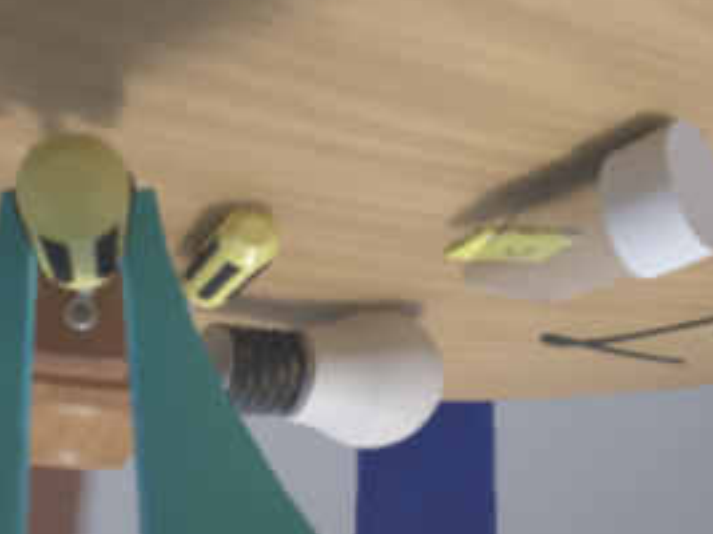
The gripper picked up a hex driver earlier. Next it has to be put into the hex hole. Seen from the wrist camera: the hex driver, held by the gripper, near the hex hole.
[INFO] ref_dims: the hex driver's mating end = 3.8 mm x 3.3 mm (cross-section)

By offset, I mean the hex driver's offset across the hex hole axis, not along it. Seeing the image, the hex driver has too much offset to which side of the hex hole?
The right

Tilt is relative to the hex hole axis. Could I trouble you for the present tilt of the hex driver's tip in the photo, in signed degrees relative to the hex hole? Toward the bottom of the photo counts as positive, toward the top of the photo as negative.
-6°

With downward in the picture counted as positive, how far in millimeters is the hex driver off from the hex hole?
+2.3 mm

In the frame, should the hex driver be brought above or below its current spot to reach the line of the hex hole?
Above

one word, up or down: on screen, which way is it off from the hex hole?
down
